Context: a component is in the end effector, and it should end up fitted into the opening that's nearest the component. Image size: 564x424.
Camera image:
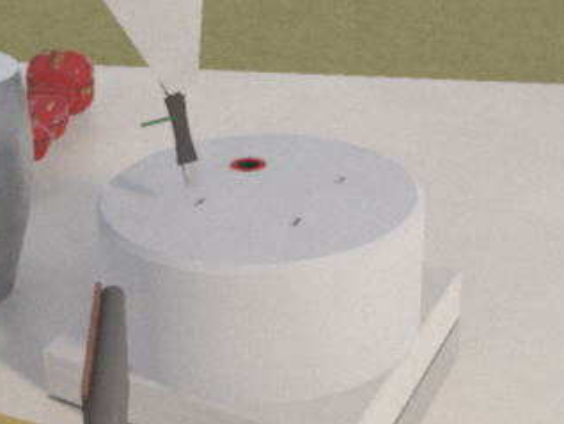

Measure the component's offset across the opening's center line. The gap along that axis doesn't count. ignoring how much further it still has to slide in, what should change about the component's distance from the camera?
make it farther
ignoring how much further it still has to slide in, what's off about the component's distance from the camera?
it's too close
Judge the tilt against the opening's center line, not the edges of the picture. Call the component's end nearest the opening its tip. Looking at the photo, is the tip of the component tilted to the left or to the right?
To the right.
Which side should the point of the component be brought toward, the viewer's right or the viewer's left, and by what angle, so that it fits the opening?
The viewer's left, 8°
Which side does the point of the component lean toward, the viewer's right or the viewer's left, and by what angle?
The viewer's right, 8°
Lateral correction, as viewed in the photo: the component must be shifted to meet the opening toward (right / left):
Right
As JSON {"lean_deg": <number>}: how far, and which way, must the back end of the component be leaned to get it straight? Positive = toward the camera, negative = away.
{"lean_deg": 16}
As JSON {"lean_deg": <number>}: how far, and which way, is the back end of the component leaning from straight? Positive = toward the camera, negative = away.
{"lean_deg": -16}
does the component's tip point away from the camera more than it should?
no
